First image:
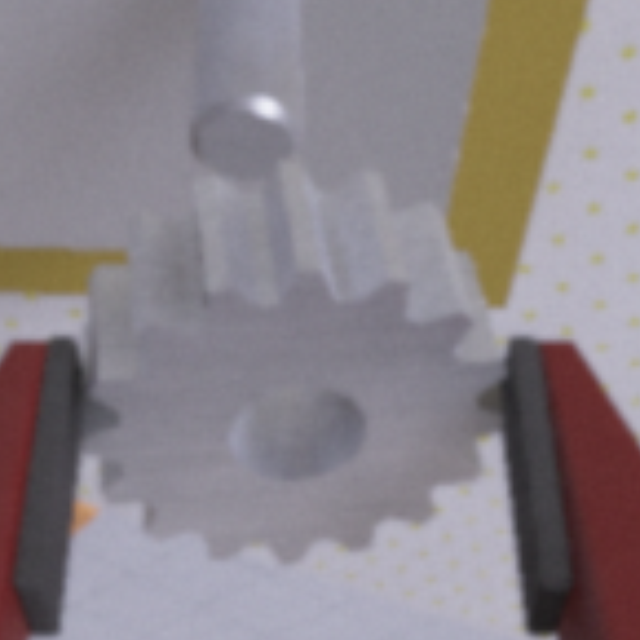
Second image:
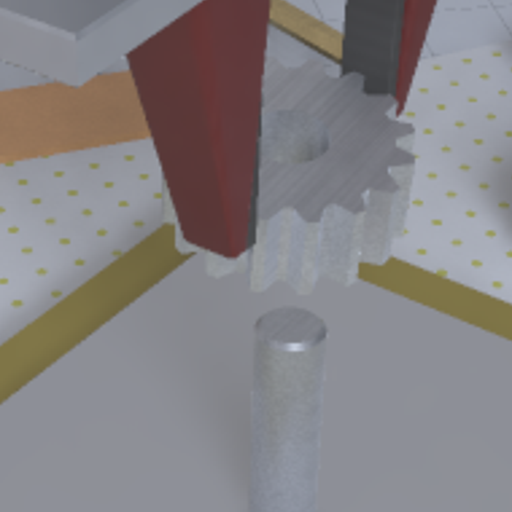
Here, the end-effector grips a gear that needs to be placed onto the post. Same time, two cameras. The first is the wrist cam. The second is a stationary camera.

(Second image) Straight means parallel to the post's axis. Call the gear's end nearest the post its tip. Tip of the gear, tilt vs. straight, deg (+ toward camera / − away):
-9°
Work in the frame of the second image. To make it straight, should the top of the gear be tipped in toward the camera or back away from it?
It should be tipped 9 degrees back away from the camera.
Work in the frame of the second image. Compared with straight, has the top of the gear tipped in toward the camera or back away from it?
It has tipped 9 degrees in toward the camera.
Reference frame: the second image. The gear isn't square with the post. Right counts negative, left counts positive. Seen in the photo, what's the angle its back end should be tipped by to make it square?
2°
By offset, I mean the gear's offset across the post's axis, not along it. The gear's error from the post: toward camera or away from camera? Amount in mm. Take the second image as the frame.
Toward camera, 3.0 mm.
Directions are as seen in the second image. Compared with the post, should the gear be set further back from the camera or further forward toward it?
Further back
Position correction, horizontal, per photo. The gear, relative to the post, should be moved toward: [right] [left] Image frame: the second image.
Right
